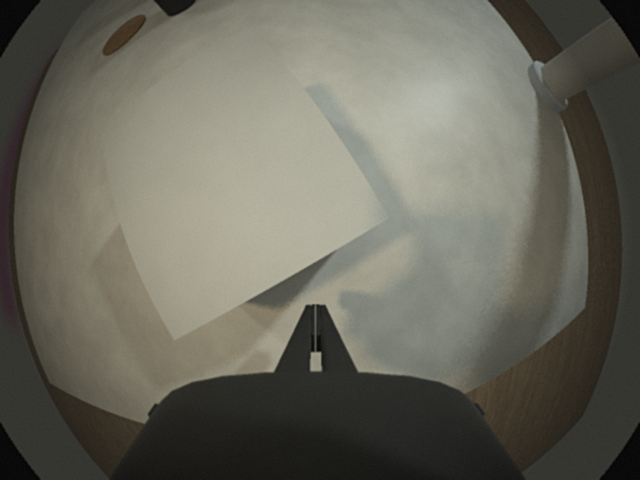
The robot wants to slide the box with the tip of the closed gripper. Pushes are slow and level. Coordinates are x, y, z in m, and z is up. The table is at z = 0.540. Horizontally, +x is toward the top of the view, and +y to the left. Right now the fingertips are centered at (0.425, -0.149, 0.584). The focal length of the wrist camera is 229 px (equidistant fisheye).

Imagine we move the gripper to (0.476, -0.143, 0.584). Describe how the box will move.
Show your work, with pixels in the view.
The push goes from (315, 312) to (305, 225).
In the view, it goes mostly up.
The center of mass is at (229, 178).
The push's line passes right of the center of mass.
Pushing up, right of the center of mass, turns it counterclockwise.
Answer: It slides, and turns counterclockwise by about 10° (seen from above).

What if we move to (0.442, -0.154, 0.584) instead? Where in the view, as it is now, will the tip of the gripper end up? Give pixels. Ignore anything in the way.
(323, 284)

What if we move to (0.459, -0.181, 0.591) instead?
(373, 256)

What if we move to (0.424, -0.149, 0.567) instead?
(315, 305)
